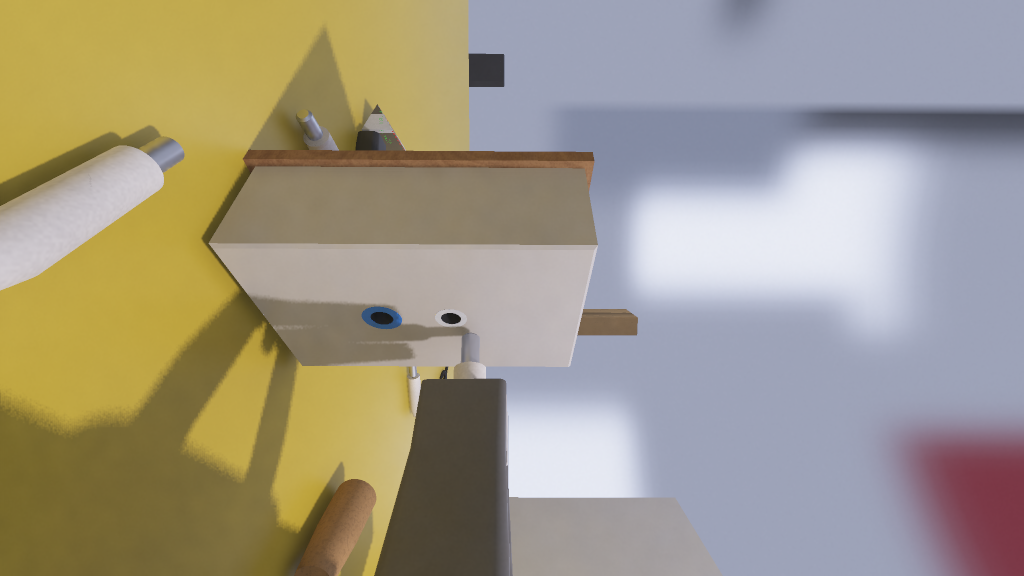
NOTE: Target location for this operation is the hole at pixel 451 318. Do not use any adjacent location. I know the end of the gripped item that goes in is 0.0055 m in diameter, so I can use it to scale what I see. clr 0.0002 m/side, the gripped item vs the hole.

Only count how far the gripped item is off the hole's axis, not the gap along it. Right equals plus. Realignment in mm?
-6.3 mm
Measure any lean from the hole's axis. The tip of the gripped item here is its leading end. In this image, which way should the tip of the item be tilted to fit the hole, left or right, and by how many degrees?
Right, 2 degrees
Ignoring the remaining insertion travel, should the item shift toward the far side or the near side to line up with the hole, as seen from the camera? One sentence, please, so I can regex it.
It should shift toward the near side.
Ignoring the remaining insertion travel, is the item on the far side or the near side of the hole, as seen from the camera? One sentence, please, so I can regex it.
It is on the far side.
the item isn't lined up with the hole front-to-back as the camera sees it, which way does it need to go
forward, toward the camera
